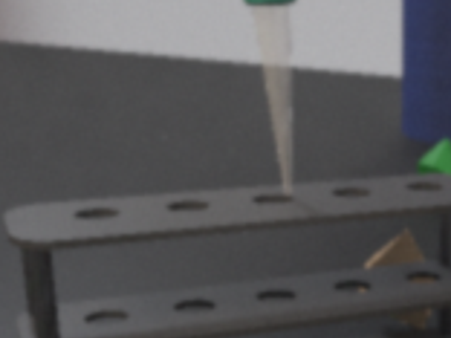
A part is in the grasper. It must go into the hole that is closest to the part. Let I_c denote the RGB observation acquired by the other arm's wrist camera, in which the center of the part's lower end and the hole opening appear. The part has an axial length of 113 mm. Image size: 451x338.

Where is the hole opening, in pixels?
(272, 199)
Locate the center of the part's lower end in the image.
(289, 195)
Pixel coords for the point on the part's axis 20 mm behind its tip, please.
(281, 119)
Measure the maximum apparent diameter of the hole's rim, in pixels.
41
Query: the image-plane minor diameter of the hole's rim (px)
10
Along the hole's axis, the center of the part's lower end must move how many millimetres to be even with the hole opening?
0.5 mm
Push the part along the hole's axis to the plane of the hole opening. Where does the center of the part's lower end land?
(289, 197)
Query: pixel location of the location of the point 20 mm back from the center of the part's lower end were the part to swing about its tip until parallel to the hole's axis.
(286, 118)
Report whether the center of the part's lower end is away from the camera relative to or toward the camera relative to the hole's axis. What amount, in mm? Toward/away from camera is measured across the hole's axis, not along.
Can't tell exactly from this view: probably between 6.0 mm toward and 7.0 mm away. A closer look or another angle would help.
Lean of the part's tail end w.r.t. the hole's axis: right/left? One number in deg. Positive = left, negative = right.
+4
